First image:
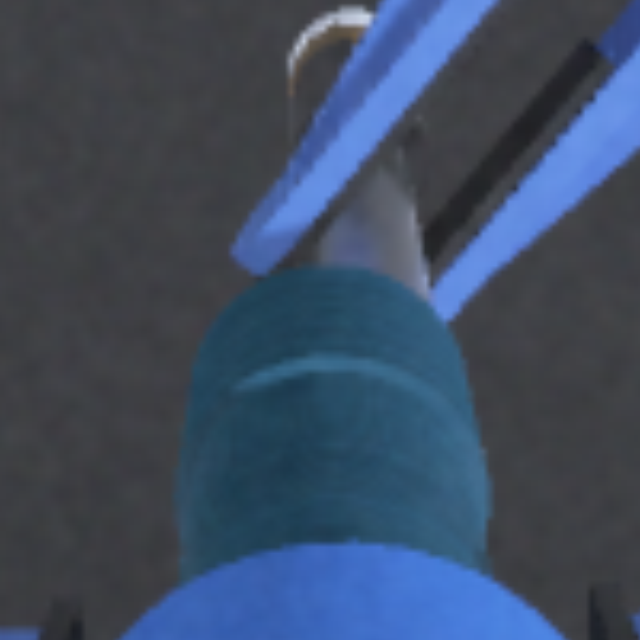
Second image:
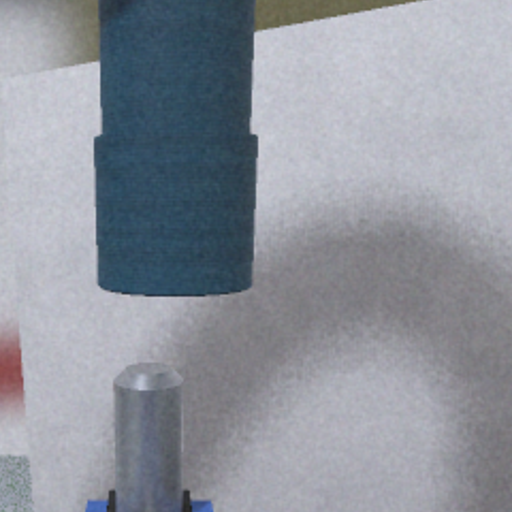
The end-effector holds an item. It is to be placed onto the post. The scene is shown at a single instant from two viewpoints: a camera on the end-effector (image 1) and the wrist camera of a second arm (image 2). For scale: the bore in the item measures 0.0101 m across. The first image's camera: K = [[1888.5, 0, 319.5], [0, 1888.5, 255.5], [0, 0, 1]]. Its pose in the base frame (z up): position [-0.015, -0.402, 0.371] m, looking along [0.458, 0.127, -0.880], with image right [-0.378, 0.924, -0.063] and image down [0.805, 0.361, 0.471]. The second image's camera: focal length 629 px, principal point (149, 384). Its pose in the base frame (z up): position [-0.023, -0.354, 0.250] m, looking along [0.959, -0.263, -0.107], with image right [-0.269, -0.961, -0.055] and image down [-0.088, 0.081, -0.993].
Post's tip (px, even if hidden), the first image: (379, 346)
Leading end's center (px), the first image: (328, 393)
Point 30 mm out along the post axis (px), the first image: (397, 518)
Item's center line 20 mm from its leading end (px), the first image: (332, 515)
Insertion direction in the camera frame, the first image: [-0.01, -0.32, 0.95]
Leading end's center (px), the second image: (174, 285)
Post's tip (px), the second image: (148, 368)
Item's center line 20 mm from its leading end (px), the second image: (175, 121)
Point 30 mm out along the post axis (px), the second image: (147, 125)
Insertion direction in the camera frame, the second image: [0.00, 0.96, 0.28]
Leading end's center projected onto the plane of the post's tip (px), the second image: (174, 363)
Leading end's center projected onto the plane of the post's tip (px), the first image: (327, 341)
